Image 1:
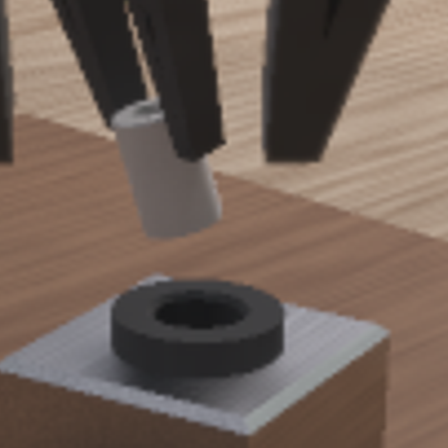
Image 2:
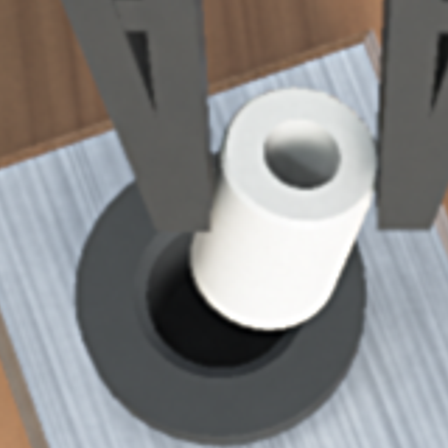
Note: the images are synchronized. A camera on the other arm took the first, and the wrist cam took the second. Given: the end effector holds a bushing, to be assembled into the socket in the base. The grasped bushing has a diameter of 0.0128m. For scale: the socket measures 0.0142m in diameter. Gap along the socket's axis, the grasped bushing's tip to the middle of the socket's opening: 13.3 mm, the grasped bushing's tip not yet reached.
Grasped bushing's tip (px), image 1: (183, 222)
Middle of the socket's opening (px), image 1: (198, 309)
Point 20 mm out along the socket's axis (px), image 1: (200, 189)
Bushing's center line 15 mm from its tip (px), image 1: (158, 135)
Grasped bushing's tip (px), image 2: (264, 260)
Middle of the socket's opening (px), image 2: (221, 292)
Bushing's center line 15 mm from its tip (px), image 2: (293, 180)
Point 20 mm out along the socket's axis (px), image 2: (212, 240)
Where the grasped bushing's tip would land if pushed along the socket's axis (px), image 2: (266, 293)
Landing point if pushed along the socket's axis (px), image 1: (181, 301)
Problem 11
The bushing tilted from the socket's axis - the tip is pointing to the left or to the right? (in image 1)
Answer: Right
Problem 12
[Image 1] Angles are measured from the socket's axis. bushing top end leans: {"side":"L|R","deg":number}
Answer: {"side":"L","deg":16}
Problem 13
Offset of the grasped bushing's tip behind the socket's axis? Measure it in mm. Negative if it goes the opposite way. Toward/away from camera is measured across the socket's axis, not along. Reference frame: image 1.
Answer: 3.3
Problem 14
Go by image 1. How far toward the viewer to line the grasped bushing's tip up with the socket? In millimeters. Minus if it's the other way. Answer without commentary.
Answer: 3.3
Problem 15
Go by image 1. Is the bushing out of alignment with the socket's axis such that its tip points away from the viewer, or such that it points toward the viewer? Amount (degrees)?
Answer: 0 degrees
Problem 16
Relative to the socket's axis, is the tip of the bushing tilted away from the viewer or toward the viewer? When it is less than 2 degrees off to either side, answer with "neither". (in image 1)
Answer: neither
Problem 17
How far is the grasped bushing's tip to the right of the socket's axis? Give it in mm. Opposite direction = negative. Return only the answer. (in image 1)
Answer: -2.6
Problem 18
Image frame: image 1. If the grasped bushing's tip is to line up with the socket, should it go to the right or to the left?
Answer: Right
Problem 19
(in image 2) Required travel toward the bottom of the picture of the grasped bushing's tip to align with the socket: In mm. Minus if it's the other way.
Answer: -0.1
